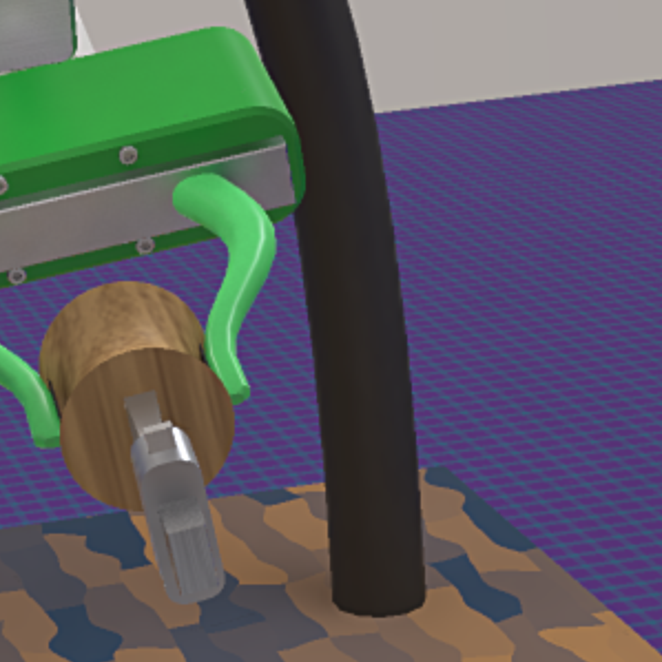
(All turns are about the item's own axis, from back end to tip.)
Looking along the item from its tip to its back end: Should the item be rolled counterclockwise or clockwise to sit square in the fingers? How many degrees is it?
clockwise, 2°

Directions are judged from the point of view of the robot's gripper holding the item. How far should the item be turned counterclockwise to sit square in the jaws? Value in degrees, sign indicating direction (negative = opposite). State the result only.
2
